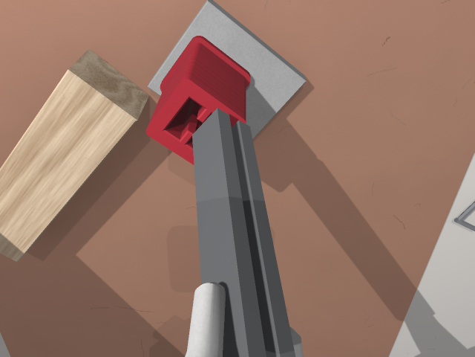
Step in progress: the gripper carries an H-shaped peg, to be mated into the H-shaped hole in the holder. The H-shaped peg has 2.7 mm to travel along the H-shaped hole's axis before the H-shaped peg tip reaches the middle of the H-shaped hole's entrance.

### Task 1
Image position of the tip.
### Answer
(221, 129)
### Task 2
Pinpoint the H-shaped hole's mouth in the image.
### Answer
(195, 127)
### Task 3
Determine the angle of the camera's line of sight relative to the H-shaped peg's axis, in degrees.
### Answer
41.9
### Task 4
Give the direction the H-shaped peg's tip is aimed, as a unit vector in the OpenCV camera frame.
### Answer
[-0.11, -0.74, 0.66]
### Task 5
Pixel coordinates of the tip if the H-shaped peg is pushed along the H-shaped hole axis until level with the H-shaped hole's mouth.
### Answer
(221, 126)
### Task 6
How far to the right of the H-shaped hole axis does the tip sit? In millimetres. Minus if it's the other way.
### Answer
9.3
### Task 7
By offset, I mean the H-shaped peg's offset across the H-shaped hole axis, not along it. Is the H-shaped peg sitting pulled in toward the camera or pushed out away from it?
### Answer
Pulled in toward the camera, 2.4 mm.
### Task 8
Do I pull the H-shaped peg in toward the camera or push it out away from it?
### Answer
Push it out away from the camera, 2.4 mm.
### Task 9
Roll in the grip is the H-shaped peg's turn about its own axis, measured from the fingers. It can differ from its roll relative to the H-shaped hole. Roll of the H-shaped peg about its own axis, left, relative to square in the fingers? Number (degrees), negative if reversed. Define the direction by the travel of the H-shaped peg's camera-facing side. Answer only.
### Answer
1.4
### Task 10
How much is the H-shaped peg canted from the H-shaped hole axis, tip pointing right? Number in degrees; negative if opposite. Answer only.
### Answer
-9.9
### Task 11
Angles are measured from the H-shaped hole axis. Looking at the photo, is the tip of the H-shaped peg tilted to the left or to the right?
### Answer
To the left.
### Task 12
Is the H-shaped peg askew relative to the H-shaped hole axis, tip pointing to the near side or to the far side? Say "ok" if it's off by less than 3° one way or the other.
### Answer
Near side
